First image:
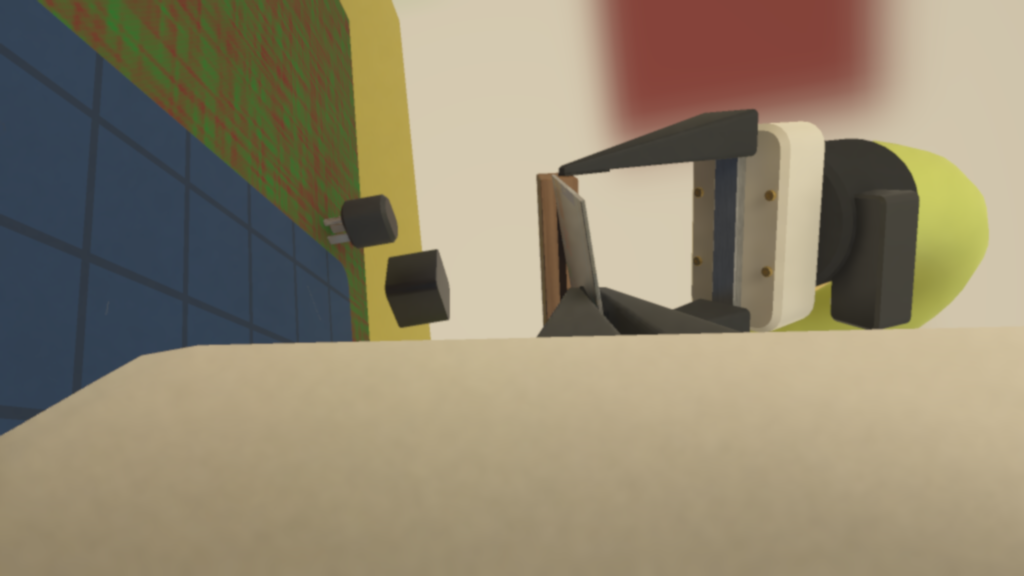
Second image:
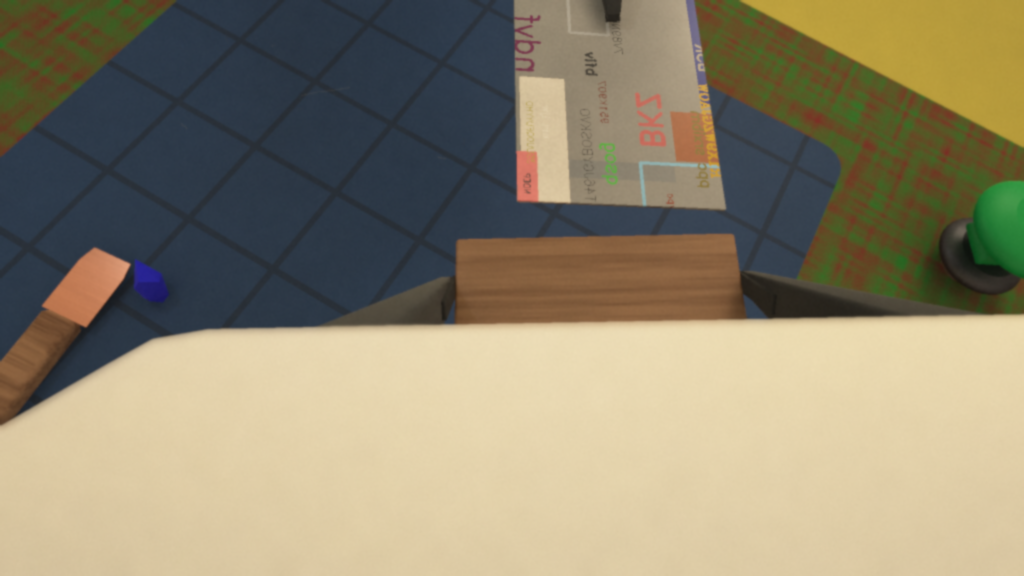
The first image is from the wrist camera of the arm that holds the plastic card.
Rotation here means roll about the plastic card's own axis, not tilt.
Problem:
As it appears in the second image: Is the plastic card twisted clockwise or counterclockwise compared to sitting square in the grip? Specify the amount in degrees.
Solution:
9 deg clockwise

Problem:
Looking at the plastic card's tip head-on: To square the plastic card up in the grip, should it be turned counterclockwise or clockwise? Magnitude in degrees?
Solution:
9 deg counterclockwise

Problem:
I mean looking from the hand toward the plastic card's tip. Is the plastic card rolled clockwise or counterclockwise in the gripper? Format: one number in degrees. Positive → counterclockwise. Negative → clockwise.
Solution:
9

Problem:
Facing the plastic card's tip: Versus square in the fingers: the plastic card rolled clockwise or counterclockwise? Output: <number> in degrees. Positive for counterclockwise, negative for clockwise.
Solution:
-9
